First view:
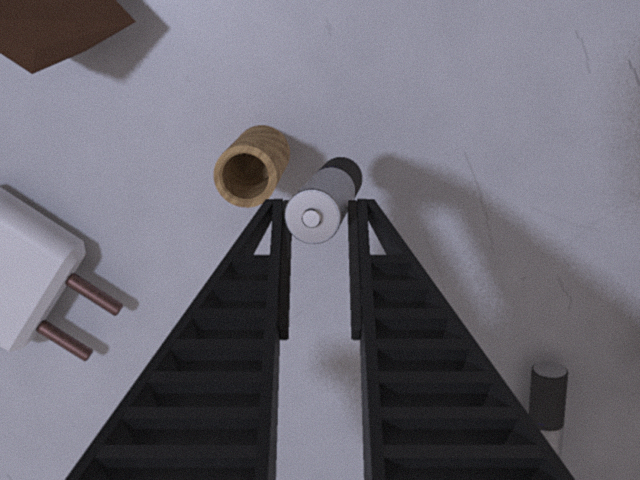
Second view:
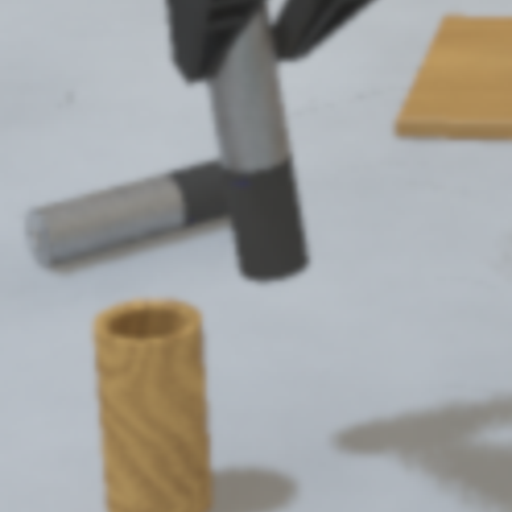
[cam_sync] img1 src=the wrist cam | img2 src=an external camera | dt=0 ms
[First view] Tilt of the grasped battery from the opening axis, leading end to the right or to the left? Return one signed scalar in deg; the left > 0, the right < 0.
-4
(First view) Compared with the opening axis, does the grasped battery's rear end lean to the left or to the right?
left
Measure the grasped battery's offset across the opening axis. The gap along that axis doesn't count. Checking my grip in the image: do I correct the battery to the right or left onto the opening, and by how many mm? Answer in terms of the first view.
Left, 24 mm
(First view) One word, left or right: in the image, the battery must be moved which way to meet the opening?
left
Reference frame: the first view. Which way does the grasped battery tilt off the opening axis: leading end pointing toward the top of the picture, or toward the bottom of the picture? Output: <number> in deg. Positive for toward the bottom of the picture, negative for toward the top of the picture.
4
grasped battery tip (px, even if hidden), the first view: (341, 178)
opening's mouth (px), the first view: (245, 177)
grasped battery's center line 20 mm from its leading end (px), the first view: (329, 193)
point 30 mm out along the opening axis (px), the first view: (220, 211)
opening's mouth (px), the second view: (147, 320)
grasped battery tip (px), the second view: (274, 269)
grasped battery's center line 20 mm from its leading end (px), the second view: (253, 143)
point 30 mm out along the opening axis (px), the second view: (134, 125)
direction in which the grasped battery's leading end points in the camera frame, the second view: [0.13, 0.93, 0.35]
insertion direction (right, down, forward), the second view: [0.03, 0.93, 0.35]
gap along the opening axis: 1 mm
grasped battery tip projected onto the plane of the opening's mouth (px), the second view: (275, 273)
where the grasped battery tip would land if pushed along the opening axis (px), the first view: (341, 177)
